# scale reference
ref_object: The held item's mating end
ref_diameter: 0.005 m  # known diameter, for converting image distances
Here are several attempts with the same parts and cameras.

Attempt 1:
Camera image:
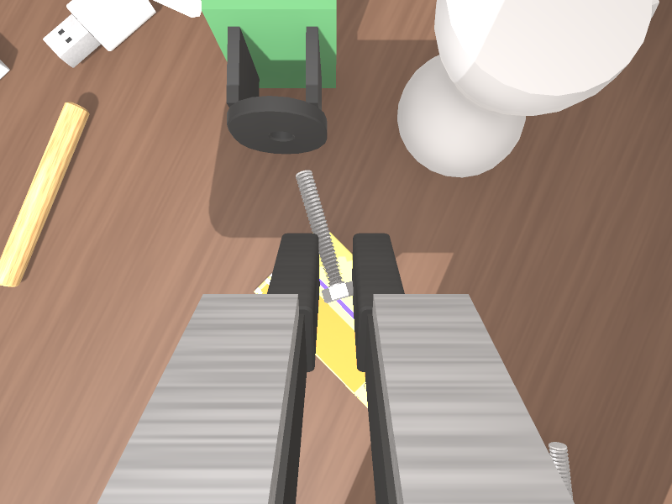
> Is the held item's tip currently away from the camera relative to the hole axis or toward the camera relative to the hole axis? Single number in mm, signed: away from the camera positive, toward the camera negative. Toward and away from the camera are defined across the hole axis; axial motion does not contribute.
1.7
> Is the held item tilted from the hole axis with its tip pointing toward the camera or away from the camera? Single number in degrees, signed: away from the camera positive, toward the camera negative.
5
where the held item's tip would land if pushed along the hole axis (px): (303, 139)
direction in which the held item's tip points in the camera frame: [-0.29, -0.95, 0.11]

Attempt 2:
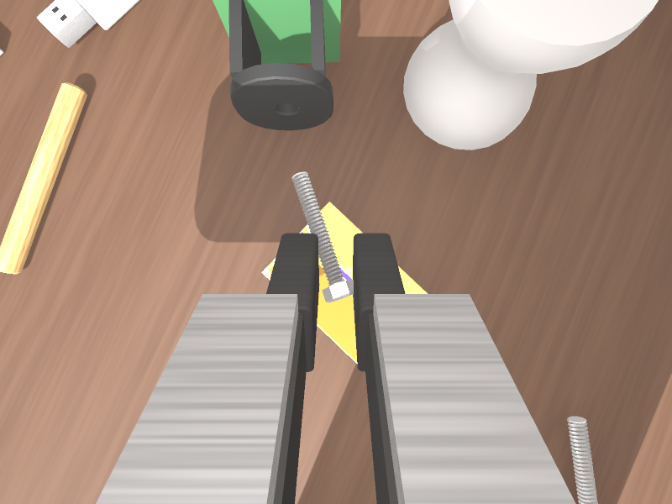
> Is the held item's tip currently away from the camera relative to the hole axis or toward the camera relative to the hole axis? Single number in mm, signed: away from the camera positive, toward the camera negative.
6.5
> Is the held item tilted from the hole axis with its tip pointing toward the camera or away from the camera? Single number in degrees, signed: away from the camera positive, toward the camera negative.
7
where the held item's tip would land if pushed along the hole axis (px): (298, 119)
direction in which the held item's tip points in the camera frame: [-0.33, -0.93, 0.15]

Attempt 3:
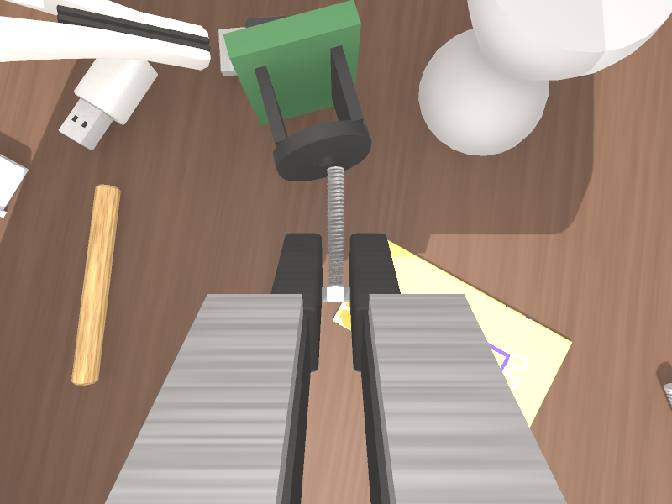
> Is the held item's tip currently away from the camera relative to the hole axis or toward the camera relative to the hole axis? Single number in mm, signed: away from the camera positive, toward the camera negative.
2.0
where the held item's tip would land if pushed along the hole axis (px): (333, 161)
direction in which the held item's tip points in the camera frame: [0.00, -1.00, 0.07]

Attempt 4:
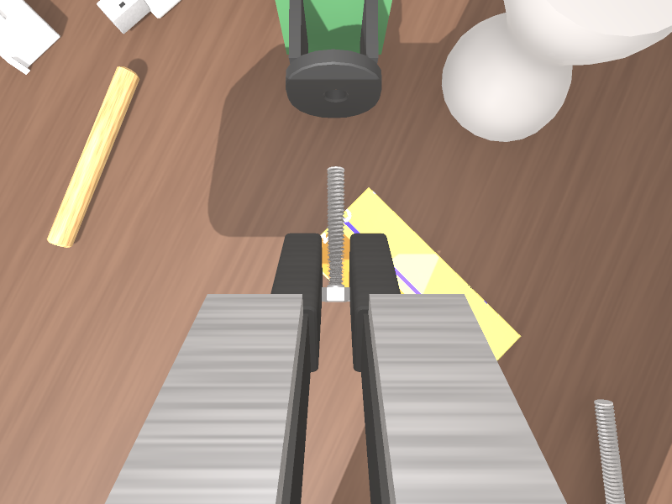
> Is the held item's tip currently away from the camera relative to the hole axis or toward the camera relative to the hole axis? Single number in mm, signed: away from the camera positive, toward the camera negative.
0.0
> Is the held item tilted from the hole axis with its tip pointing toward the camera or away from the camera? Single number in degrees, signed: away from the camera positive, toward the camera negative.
0
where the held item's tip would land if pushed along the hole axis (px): (335, 96)
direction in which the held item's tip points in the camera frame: [0.00, -1.00, 0.07]

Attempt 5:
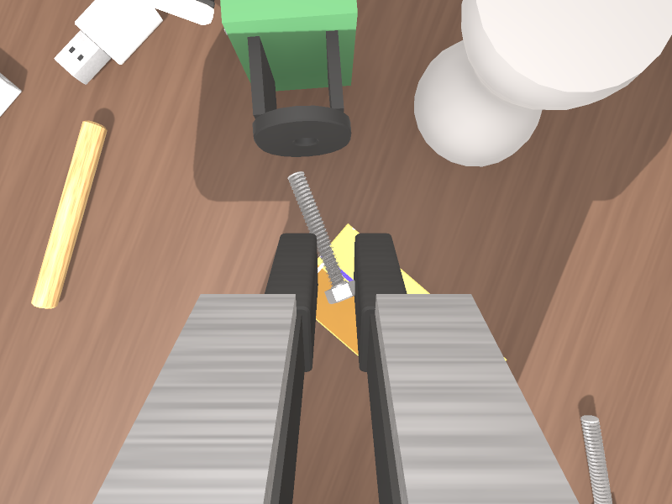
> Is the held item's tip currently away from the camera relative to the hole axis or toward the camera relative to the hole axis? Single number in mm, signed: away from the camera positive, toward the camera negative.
-0.5
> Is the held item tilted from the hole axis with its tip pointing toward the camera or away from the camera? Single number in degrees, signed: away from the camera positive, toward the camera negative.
2
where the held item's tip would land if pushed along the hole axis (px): (293, 142)
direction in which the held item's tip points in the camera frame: [-0.37, -0.93, 0.04]

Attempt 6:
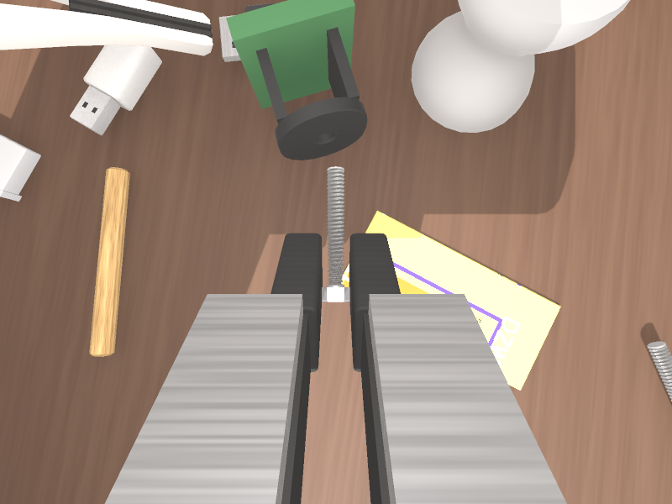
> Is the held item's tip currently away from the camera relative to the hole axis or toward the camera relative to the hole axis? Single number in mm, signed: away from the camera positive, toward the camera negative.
-3.8
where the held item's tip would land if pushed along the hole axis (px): (324, 133)
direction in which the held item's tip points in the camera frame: [0.00, -1.00, 0.07]

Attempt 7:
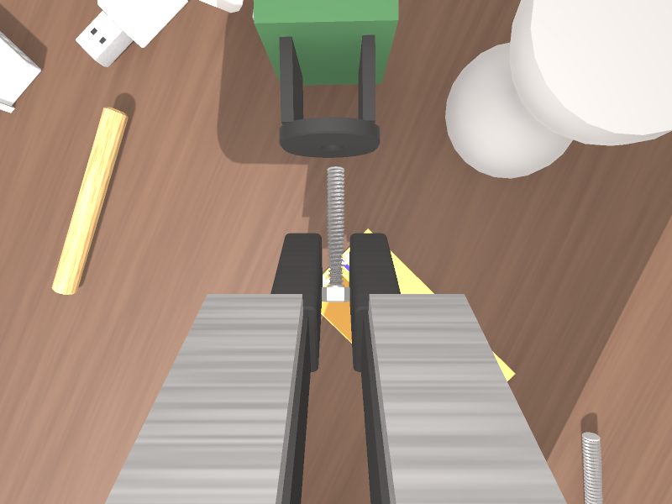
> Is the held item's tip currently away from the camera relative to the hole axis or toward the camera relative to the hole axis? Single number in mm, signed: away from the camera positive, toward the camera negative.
2.8
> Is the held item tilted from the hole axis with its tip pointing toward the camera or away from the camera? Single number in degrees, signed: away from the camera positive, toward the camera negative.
8
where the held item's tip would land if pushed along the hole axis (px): (335, 149)
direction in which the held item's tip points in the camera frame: [0.00, -1.00, 0.07]

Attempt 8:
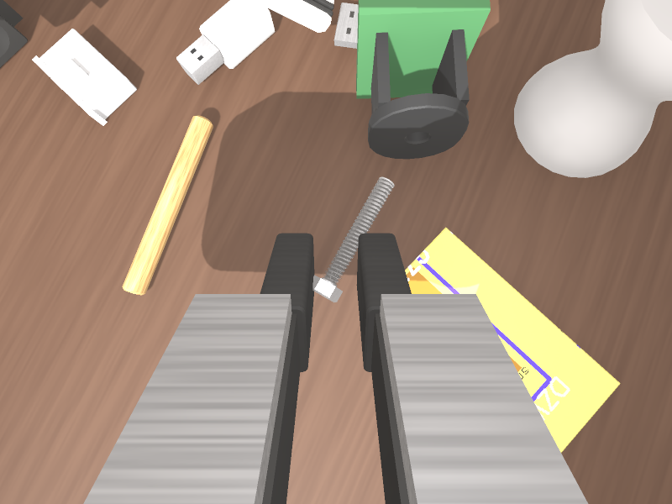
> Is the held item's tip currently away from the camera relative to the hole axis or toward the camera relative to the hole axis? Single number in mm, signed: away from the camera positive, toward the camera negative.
0.6
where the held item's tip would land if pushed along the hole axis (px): (385, 142)
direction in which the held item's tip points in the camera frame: [0.50, -0.86, 0.10]
